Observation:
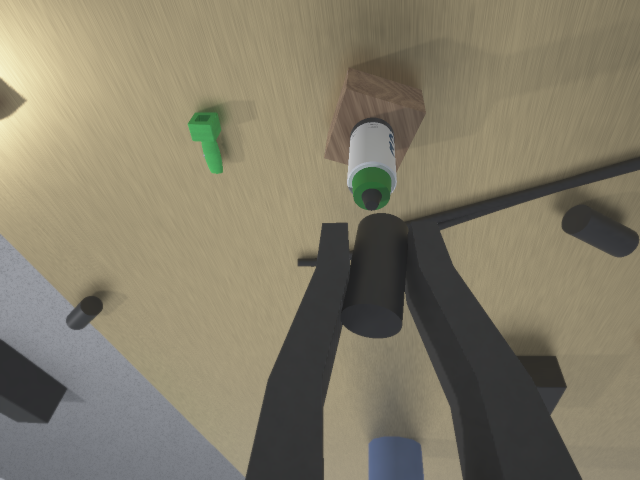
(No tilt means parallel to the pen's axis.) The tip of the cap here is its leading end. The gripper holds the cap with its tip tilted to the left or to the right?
The tip is tilted to the right.

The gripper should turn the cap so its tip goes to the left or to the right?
So the tip goes to the left.

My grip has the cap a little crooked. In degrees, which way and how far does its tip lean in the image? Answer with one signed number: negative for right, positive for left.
-6°

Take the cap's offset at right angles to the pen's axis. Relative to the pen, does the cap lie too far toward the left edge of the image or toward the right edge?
It lies too far toward the right edge.

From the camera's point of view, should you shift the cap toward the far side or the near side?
The near side

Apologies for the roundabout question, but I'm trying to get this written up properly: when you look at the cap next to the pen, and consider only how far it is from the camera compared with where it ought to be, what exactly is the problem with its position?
It's too far from the camera
